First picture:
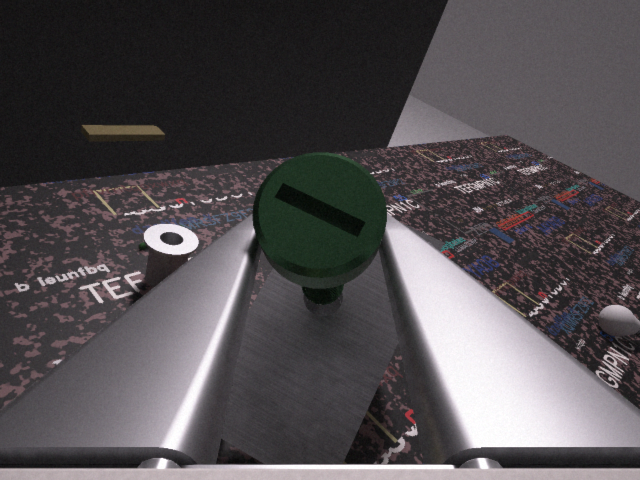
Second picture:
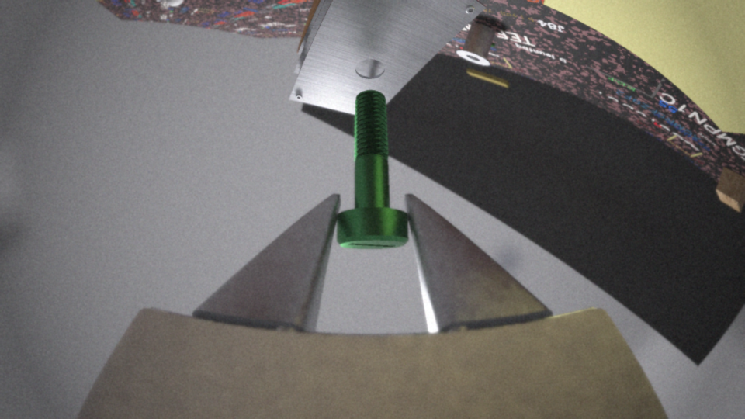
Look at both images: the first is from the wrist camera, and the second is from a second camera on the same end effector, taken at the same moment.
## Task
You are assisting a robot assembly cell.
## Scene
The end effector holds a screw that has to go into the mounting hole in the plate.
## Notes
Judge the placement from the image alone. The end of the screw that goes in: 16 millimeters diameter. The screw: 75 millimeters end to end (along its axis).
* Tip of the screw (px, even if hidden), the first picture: [322, 284]
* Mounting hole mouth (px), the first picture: [323, 296]
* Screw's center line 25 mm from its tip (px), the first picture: [321, 267]
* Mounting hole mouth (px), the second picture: [370, 69]
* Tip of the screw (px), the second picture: [370, 98]
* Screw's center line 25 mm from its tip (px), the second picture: [371, 139]
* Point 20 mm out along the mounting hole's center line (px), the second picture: [370, 96]
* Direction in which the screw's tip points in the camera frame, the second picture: [-0.01, -0.96, 0.26]
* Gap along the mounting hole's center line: 21.6 mm
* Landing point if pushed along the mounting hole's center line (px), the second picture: [370, 69]
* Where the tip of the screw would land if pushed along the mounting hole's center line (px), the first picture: [323, 296]
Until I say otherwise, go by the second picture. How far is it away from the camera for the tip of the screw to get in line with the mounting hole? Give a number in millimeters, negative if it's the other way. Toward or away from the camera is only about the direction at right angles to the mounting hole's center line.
0.0
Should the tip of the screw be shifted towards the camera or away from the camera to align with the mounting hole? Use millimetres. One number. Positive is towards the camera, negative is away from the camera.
0.0
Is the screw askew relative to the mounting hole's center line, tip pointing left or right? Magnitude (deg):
0°
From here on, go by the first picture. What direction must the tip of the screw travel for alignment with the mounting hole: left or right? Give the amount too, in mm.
0.1 mm left
